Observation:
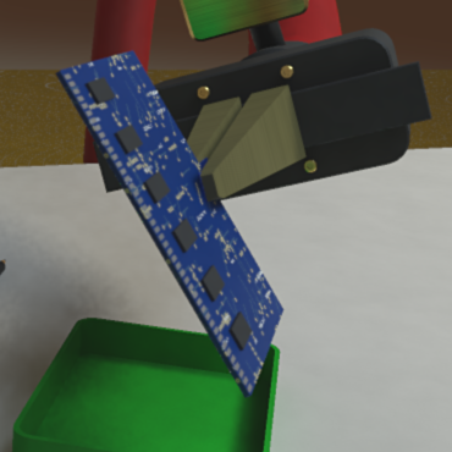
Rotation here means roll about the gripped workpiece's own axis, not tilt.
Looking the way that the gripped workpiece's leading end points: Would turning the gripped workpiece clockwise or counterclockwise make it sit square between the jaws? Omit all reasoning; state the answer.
Counterclockwise

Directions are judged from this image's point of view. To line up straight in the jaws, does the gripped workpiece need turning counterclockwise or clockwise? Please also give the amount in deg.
Clockwise, 16°
